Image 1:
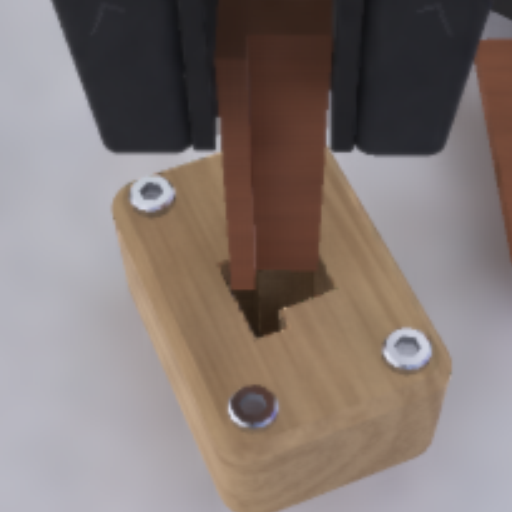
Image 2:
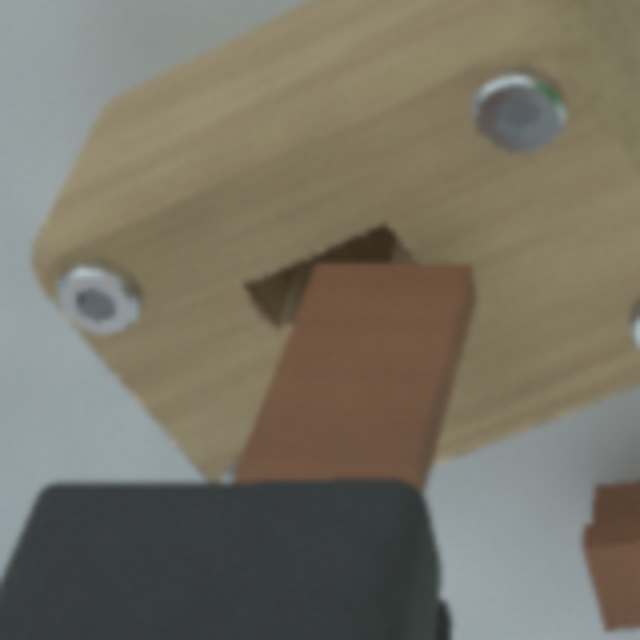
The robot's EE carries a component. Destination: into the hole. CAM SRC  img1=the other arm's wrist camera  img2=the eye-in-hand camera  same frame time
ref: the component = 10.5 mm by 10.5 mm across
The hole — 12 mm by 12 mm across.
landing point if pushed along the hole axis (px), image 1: x=275, y=261
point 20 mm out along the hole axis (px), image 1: x=281, y=178

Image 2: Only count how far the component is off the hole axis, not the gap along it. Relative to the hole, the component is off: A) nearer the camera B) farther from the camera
A

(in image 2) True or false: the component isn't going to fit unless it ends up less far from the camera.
False
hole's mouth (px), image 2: x=361, y=319

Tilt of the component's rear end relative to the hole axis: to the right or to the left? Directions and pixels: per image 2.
left

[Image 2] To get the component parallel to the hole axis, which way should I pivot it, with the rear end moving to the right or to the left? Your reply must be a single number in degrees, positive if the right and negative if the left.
4
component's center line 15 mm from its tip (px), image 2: x=358, y=476
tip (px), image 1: x=275, y=253

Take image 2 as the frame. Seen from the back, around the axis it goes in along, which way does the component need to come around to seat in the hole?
Counterclockwise
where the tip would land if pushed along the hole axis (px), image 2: x=409, y=309
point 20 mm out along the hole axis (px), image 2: x=314, y=520
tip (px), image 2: x=405, y=325
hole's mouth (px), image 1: x=281, y=284

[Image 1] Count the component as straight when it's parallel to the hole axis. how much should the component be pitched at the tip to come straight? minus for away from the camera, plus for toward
+4°

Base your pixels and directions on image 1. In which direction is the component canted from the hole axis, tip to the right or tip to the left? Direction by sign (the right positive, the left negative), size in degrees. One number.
0
